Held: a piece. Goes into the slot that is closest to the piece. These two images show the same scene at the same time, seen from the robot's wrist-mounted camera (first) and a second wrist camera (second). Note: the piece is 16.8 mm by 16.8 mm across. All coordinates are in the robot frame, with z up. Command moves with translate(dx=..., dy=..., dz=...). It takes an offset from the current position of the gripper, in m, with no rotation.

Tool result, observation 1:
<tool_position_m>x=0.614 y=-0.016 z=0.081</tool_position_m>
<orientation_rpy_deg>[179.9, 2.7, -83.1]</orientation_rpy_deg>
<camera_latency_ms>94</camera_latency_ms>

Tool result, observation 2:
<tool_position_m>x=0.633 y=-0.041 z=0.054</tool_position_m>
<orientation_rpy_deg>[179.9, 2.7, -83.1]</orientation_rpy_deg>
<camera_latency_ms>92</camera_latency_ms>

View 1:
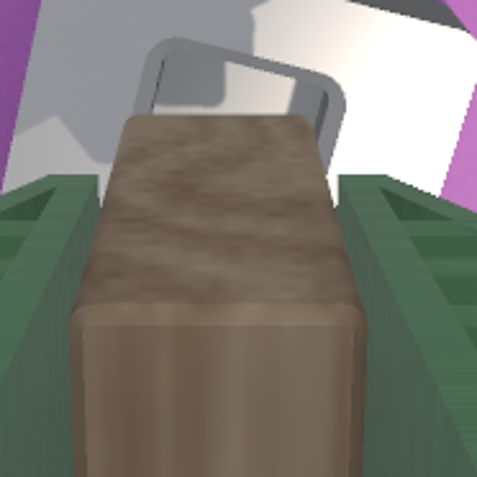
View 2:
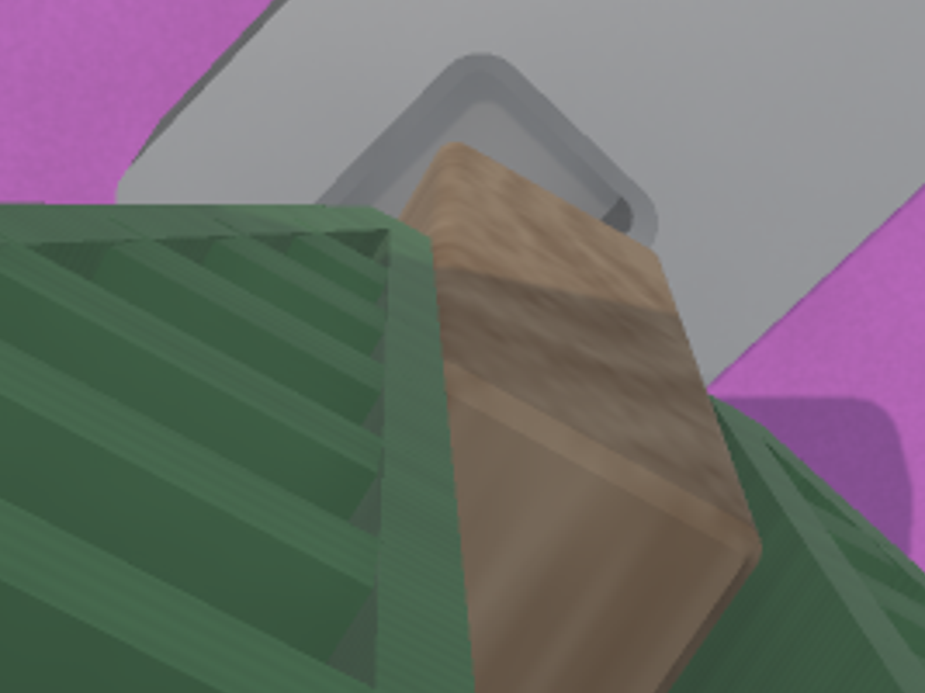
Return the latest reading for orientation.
[179.9, 2.7, -83.1]
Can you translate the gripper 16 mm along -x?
translate(dx=-0.016, dy=0.000, dz=0.000)
